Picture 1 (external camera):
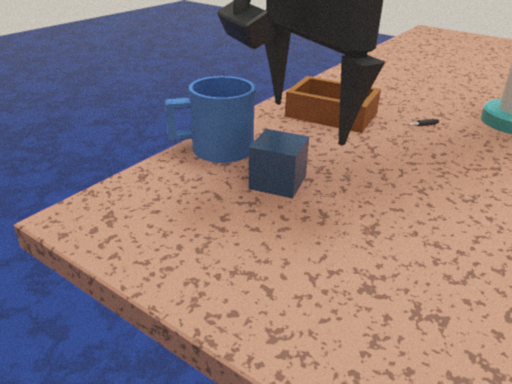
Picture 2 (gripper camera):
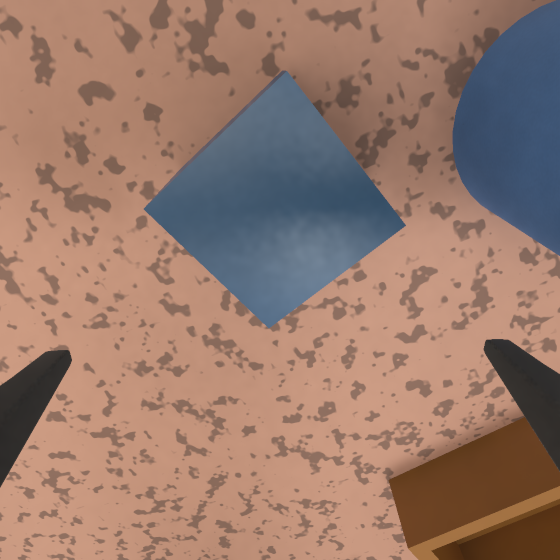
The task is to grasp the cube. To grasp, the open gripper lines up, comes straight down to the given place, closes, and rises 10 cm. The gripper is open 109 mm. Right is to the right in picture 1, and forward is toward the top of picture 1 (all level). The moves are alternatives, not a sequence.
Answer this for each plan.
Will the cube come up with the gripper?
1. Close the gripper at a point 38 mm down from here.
No
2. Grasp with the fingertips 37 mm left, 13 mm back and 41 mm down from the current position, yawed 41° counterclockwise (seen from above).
Yes
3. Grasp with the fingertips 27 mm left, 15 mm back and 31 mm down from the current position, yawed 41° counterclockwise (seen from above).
Yes
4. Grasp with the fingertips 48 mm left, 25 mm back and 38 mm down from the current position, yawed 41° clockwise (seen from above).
Yes
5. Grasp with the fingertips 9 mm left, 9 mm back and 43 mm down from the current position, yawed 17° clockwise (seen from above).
No
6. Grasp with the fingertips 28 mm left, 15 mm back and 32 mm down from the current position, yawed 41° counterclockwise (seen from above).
Yes
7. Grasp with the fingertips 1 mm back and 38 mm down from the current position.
No
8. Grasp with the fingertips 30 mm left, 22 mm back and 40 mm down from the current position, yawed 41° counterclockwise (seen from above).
Yes
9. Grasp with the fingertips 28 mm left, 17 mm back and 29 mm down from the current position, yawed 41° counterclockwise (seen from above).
Yes
